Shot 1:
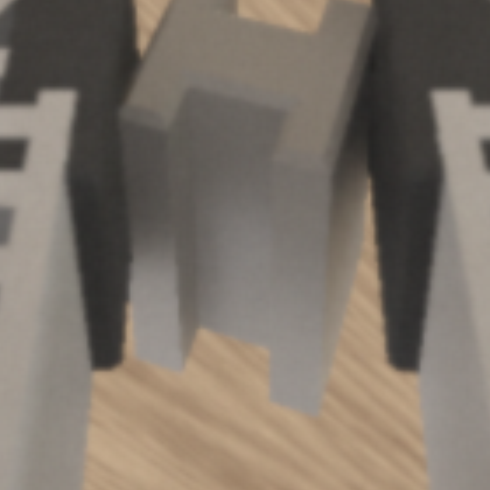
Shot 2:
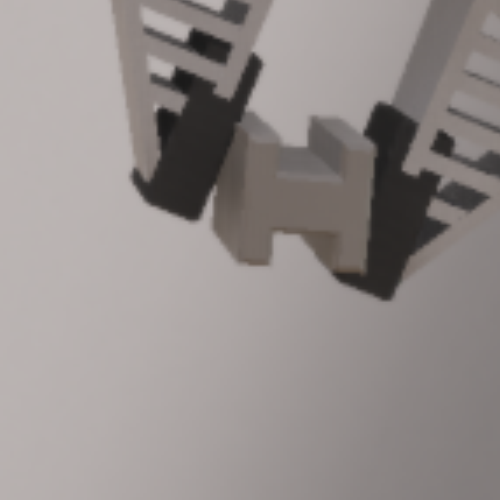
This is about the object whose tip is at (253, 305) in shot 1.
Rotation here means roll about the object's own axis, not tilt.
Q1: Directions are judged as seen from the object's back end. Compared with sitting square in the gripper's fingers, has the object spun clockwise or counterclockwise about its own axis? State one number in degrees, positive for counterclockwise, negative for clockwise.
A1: -18
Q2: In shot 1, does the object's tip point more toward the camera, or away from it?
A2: Away
